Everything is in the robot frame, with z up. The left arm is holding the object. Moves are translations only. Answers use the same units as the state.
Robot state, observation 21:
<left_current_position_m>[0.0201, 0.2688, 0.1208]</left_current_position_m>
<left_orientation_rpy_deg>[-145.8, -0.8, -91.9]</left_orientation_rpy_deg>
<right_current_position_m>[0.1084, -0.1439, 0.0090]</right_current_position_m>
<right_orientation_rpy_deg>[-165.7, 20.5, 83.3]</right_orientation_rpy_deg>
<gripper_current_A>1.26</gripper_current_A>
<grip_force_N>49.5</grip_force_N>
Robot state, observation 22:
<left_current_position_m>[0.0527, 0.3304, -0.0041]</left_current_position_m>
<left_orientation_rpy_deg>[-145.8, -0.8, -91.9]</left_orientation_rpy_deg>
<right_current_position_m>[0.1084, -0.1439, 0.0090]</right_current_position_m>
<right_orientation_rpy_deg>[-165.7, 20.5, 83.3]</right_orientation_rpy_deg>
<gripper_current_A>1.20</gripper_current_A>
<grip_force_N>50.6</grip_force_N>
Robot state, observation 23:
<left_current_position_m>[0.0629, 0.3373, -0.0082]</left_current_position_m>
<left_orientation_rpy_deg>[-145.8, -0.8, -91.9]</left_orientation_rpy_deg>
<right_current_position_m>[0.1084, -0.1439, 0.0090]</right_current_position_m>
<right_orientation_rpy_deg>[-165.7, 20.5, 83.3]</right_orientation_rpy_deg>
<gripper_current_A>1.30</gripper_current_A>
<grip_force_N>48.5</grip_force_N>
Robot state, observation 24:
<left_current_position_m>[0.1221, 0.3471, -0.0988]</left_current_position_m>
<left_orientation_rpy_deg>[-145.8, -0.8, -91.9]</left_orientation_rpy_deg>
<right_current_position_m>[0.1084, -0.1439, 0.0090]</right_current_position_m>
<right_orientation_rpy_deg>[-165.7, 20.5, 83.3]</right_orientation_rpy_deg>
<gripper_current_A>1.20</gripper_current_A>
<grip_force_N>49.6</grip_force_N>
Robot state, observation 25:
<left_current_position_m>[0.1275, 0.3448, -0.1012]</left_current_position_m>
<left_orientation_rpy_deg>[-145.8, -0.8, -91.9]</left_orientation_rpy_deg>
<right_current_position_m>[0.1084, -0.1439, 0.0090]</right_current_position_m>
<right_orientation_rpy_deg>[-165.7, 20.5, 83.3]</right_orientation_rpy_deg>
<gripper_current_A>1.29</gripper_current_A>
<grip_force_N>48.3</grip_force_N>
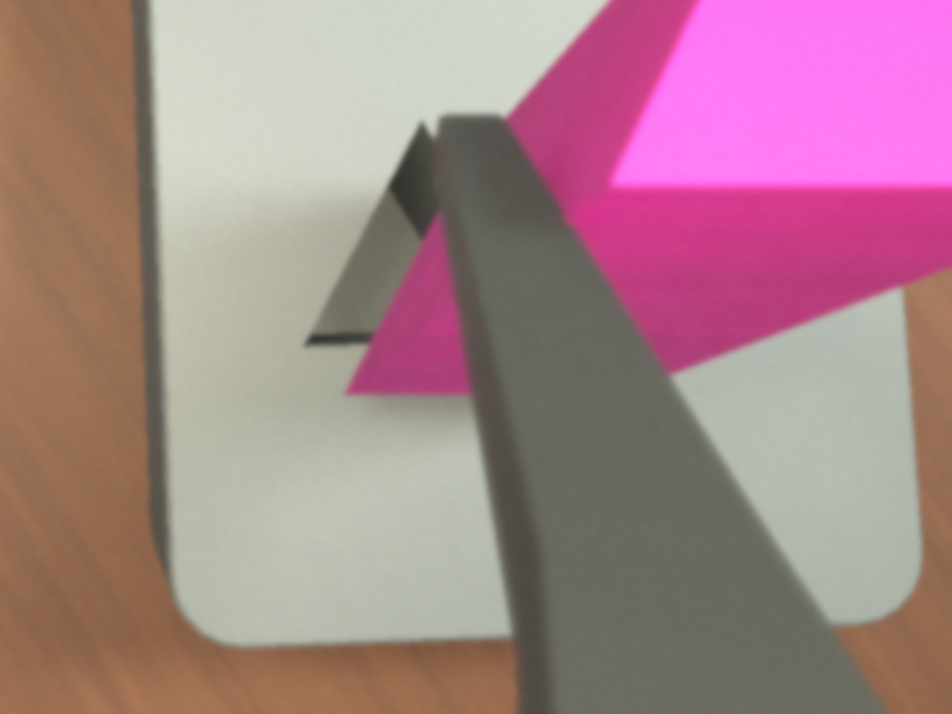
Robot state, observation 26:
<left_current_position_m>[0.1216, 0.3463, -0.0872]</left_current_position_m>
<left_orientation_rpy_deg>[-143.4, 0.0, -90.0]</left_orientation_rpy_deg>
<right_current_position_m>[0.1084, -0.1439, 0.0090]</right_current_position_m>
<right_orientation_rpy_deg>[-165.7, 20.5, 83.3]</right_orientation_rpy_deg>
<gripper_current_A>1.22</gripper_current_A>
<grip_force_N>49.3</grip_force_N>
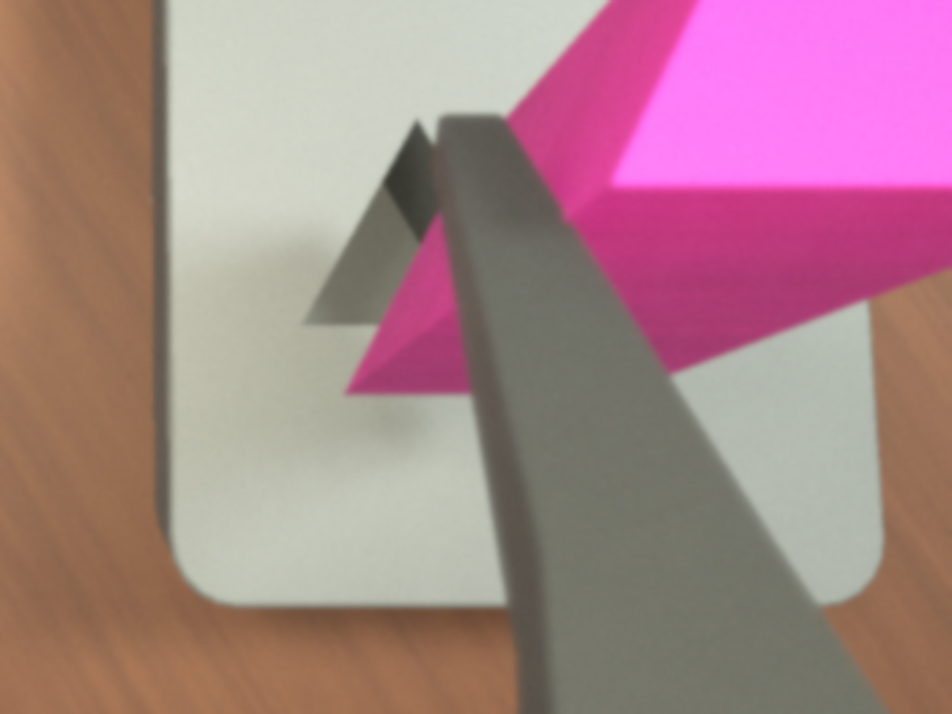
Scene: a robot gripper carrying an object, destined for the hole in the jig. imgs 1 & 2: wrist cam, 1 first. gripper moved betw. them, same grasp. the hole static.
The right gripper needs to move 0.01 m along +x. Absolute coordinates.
[0.1184, -0.1439, 0.0090]

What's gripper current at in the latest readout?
1.22 A
